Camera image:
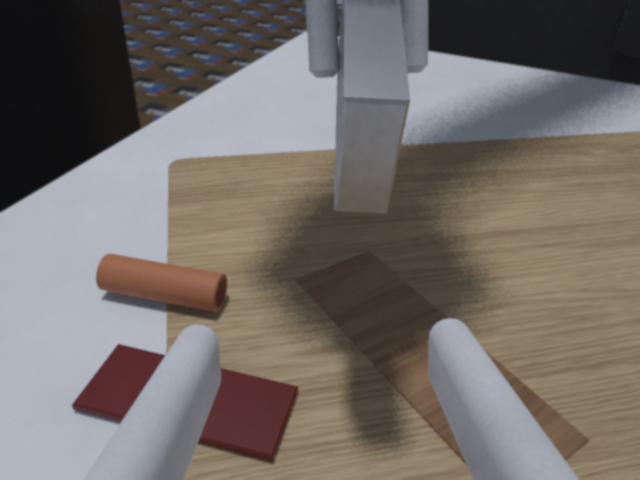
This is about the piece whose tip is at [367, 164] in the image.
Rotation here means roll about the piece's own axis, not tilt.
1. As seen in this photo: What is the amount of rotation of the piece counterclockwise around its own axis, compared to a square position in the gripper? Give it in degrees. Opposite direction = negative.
-7
